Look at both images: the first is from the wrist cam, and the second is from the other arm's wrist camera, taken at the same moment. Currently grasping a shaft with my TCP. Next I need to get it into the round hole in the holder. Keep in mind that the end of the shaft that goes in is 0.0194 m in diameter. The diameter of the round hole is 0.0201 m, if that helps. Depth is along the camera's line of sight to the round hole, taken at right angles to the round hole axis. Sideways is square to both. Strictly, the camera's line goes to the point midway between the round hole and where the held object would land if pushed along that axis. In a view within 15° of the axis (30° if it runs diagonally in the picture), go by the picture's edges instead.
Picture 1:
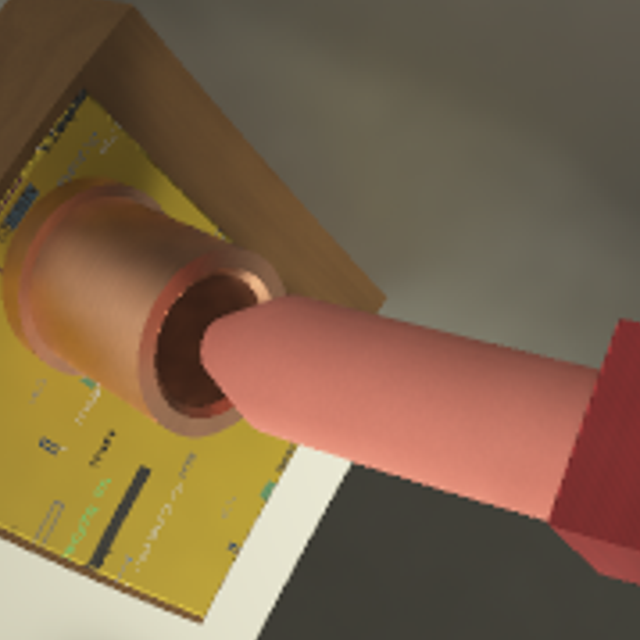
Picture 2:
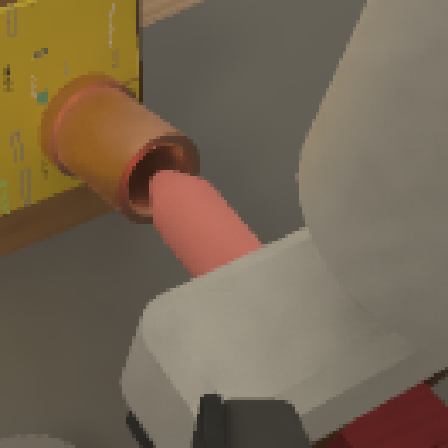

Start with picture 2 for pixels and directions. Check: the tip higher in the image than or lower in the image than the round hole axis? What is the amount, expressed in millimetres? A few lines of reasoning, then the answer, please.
Tip at (162, 181), round hole at (159, 179)
Gap along the axis ≈ 0.9 mm
Pushed straight in, it lands at (160, 179)
Its miss has a component of 0.7 px toward the top of the picture
Scale that way ≈ 3.58 px/mm
Offset = 0.7 / 3.58 = 0.2 mm
Answer: Higher, 0.2 mm
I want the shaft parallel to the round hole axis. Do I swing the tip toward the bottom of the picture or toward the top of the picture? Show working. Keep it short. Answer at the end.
Tip at (162, 181)
50 mm back along its center line: (261, 302)
If it were straight, that would be at (280, 271)
The difference has a component of 36.7 px toward the bottom of the picture
At about 4.02 px/mm, that's 36.7 / 4.02 = 9.1 mm
Its back end leans asin(9.1 / 50) = 10° that way, so its tip points toward the top of the picture
Answer: Down
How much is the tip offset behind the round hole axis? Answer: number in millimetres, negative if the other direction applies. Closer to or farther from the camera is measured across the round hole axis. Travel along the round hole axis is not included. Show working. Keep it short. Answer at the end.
Picture 2: tip at (162, 181), round hole at (159, 179)
Picture 1: tip at (219, 345), round hole at (216, 344)
Let g be the gap along the axis, d the offset away from picture 2's camera, and s the offset downward in picture 2
s ≈ -0.2 mm
In picture 2 it looks 0.8 mm out along the axis: 0.73 g + 0.68 d = 0.8
In picture 1 it looks 0.5 mm out along the axis: 0.68 g - 0.39 d + 0.61 s = 0.5
Solving: g = 1.0 mm, d = 0.1 mm
Answer: 0.1
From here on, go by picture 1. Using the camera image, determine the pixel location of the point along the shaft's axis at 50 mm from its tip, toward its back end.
(527, 432)
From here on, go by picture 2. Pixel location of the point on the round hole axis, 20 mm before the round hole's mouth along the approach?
(203, 213)
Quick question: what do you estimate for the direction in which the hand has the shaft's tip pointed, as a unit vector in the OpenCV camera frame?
[-0.43, -0.58, 0.69]
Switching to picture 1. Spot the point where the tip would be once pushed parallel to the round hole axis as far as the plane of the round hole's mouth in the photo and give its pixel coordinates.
(215, 343)
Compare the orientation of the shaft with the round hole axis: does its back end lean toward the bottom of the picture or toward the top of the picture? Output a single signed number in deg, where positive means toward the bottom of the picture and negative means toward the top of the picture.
-8
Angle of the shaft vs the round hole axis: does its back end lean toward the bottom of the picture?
No
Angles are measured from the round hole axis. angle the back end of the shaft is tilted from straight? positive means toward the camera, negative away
-7°
